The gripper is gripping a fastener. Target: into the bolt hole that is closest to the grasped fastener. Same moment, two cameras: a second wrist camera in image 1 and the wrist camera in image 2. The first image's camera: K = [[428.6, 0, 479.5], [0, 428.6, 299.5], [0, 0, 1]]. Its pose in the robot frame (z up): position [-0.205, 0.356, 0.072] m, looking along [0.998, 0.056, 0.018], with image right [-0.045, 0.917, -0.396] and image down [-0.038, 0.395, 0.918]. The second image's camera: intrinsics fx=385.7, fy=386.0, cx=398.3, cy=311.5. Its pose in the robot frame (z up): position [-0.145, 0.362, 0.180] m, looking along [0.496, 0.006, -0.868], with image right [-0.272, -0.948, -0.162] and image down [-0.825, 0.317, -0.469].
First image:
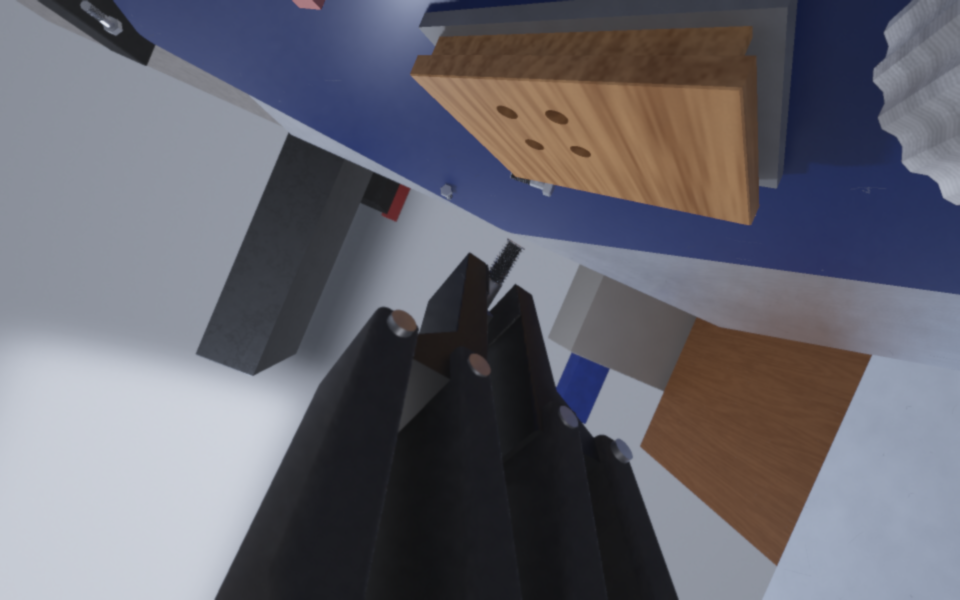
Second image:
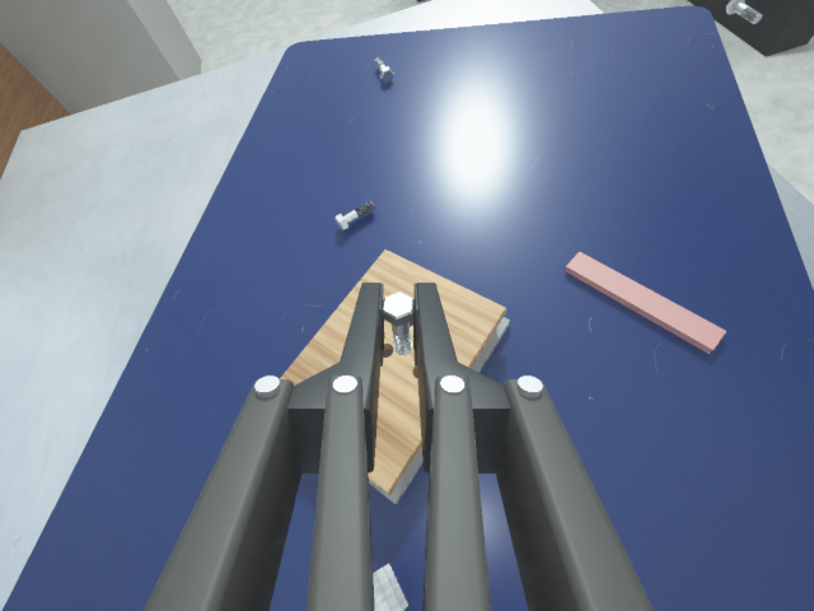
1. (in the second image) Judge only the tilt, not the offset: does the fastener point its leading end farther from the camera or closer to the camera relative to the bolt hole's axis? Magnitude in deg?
Closer, 8.4°

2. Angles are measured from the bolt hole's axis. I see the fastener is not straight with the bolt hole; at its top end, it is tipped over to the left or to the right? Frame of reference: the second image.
It is tipped to the right.

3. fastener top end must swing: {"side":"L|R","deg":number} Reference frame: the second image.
{"side":"L","deg":8.1}

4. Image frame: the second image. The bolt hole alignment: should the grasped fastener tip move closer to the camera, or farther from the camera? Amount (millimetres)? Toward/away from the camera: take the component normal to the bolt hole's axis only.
Farther, 3.9 mm

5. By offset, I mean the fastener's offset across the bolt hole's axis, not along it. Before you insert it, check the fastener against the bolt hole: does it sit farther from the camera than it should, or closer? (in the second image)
Closer

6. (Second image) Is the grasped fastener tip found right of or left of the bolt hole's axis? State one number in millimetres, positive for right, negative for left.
-3.4

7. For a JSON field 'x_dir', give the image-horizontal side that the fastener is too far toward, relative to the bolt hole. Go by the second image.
left

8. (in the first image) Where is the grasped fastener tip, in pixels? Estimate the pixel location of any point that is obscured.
[516, 243]

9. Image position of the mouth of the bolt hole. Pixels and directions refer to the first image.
[556, 117]

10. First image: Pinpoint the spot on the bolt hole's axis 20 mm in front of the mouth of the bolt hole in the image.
[528, 183]

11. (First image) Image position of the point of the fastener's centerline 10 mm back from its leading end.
[497, 274]

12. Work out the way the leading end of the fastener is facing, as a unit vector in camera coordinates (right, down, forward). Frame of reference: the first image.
[0.52, -0.84, -0.16]

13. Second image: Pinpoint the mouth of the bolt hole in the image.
[420, 371]

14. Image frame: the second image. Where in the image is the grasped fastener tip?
[403, 349]

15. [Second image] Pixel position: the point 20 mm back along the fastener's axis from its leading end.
[399, 313]

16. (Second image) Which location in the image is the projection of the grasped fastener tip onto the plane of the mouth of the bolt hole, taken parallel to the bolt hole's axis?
[416, 382]

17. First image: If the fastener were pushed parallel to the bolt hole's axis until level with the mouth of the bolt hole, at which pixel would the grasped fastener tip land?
[571, 116]

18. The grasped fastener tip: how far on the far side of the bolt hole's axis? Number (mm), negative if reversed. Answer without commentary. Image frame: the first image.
-3.8

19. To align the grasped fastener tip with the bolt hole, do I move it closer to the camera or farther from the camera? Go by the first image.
Farther
